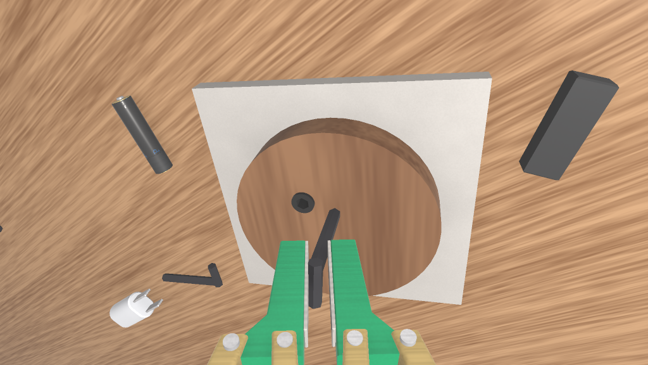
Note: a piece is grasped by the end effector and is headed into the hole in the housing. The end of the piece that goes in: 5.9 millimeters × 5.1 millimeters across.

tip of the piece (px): (334, 213)
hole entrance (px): (302, 203)
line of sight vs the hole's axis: 40°
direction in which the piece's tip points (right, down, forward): [0.19, -0.37, 0.91]
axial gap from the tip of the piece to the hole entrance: 2.3 mm
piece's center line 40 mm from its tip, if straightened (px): (315, 277)
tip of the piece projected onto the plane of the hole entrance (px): (335, 210)
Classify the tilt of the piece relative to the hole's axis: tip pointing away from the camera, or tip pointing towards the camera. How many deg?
away, 11°
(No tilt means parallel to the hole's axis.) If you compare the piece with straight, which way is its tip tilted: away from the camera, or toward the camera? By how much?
Away from the camera, 11 degrees
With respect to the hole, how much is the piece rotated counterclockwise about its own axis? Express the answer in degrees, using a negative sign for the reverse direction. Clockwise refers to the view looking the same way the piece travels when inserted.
-5
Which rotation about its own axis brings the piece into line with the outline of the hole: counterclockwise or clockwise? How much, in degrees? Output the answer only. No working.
counterclockwise, 5°
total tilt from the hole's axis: 11°
